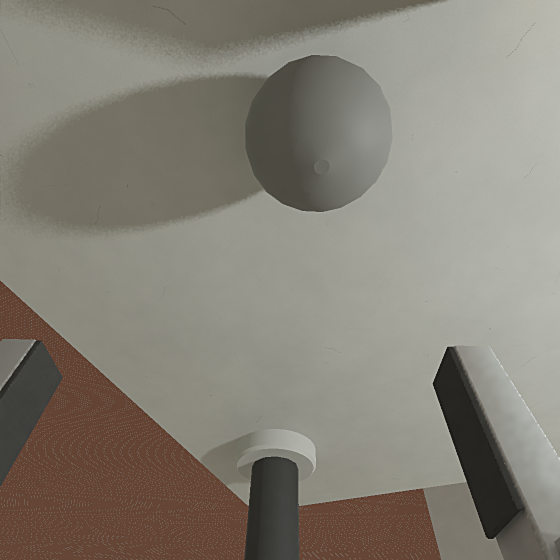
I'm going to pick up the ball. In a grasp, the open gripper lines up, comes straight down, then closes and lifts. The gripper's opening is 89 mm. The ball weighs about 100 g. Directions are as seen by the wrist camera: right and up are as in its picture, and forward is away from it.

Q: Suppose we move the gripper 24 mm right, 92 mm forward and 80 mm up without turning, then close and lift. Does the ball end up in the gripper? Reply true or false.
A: true

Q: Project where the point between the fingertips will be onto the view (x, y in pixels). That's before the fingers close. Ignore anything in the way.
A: [313, 151]

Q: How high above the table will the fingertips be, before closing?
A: 39 mm
